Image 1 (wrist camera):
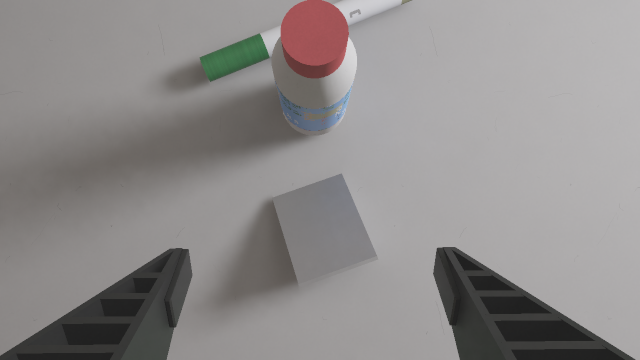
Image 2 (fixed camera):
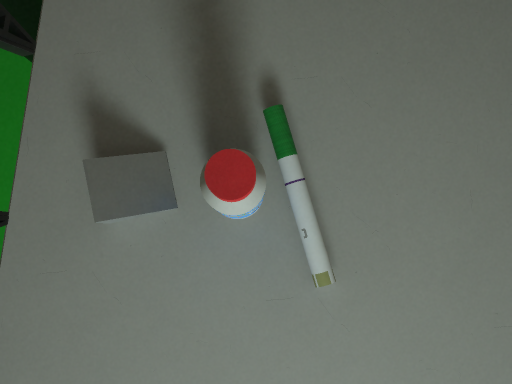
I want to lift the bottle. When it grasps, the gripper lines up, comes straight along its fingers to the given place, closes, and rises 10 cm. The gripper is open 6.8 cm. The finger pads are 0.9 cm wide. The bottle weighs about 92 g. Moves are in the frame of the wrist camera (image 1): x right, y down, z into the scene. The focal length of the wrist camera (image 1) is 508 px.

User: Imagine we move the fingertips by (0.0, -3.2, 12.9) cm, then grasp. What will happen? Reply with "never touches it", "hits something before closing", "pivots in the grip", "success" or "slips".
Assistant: never touches it

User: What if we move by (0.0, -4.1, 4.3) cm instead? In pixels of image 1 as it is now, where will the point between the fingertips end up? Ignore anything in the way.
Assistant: (314, 128)

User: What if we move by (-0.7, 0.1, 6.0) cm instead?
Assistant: (297, 240)

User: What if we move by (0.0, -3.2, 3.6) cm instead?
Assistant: (314, 152)
